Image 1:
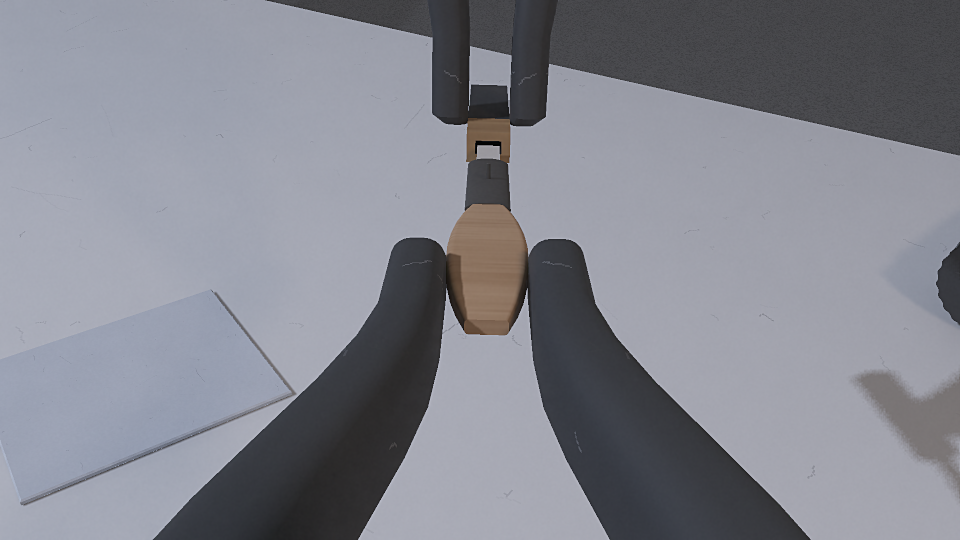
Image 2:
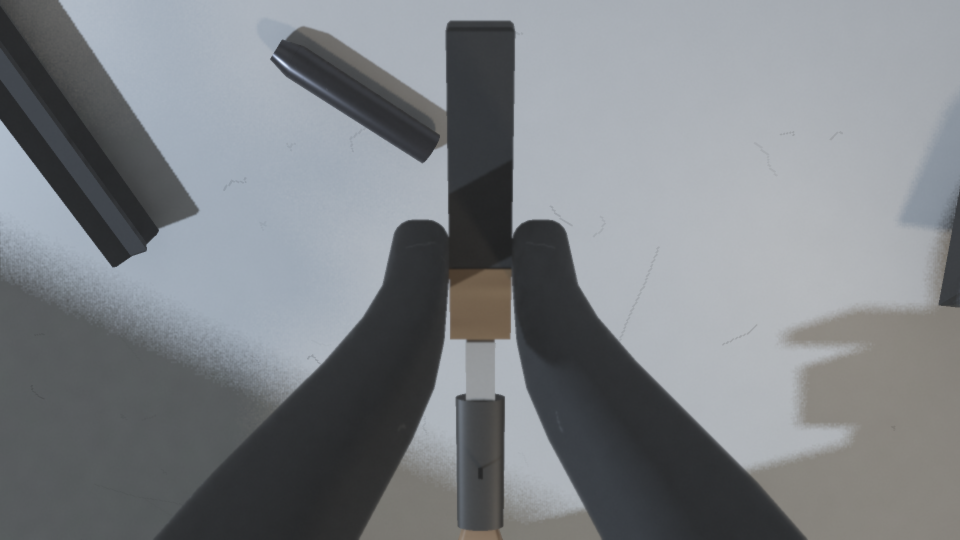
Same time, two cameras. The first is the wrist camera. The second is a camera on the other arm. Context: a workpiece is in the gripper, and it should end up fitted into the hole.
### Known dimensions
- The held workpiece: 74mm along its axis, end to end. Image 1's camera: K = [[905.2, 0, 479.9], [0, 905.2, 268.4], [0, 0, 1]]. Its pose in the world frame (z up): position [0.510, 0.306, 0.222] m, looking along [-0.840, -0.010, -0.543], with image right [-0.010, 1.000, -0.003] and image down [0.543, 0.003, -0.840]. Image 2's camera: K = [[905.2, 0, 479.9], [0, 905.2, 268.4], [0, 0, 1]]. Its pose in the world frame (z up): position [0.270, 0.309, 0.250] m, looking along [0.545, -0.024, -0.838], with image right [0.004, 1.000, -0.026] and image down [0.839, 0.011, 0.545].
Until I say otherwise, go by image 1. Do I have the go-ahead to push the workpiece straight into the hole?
Yes. It's lined up and straight, so push it straight in.
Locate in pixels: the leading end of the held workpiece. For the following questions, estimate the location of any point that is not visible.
(488, 149)
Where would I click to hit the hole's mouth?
(488, 147)
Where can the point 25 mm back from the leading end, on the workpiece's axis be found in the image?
(487, 192)
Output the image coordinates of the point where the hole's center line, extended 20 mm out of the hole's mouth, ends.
(488, 179)
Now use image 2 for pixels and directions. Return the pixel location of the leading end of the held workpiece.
(480, 339)
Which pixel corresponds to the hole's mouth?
(480, 329)
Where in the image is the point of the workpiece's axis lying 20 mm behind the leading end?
(480, 454)
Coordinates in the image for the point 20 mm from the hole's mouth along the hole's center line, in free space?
(480, 445)
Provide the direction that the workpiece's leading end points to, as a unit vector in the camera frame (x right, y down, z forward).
[0.00, -0.91, -0.41]
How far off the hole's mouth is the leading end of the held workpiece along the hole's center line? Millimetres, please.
1.6 mm
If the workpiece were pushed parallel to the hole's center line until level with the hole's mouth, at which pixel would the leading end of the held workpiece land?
(480, 329)
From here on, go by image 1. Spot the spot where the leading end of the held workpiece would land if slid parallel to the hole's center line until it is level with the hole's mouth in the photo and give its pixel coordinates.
(488, 147)
